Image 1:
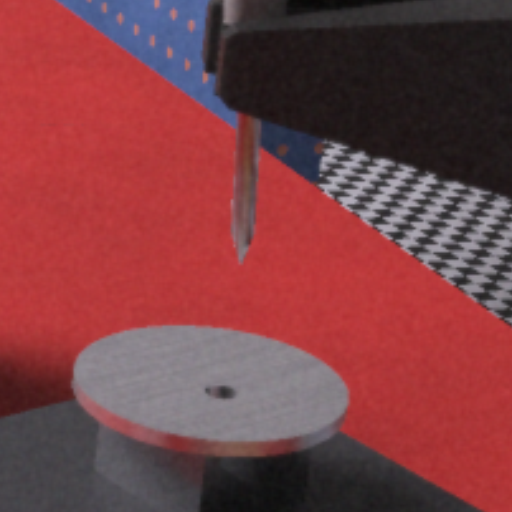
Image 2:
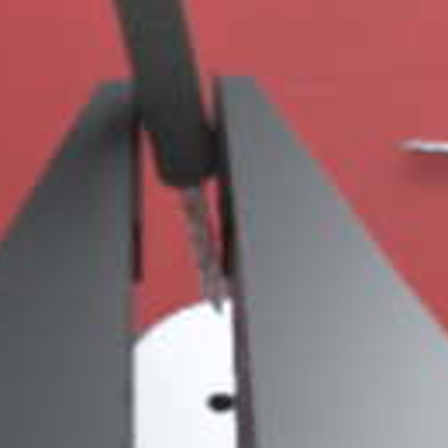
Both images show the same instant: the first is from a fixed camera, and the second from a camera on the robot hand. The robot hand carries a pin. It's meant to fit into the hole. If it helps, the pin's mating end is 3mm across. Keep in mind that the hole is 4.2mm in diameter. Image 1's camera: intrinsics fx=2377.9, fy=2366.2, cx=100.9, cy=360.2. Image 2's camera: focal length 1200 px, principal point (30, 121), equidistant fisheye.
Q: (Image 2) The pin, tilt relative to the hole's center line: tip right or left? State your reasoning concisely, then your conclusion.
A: Tip at (220, 318)
30 mm back along its center line: (178, 130)
If it were straight, that would be at (224, 140)
The difference has a component of 46.0 px left
At about 8.9 px/mm, that's 46.0 / 8.9 = 5.2 mm
Its back end leans asin(5.2 / 30) = 10° that way, so its tip points right
Final answer: Right
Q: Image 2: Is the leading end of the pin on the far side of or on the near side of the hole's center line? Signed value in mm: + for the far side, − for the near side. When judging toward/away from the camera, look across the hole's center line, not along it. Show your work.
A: Image 2: tip at (220, 318), hole at (220, 402)
Image 1: tip at (241, 262), hole at (221, 392)
Let g be the gap along the axis, d the offset away from image 2's camera, and s the offset to the right in image 2
s ≈ -0.4 mm
In image 2 it looks 10.8 mm out along the axis: 0.6 g + 0.8 d = 10.8
In image 1 it looks 16.8 mm out along the axis: 0.91 g - 0.05 d + 0.41 s = 16.8
Solving: g = 18.6 mm, d = -0.5 mm
Final answer: -0.5
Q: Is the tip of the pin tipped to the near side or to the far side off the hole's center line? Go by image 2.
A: Near side
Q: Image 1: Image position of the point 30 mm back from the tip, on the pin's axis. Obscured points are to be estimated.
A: (253, 51)
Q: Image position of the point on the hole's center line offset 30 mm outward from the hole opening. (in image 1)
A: (248, 177)
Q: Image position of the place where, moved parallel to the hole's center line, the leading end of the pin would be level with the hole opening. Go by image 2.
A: (217, 405)
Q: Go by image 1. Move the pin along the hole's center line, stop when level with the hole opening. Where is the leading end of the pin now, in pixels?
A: (224, 393)
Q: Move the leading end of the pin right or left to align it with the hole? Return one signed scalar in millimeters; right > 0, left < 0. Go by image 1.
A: -0.5
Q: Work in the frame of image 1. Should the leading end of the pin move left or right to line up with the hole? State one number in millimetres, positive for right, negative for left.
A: -0.5
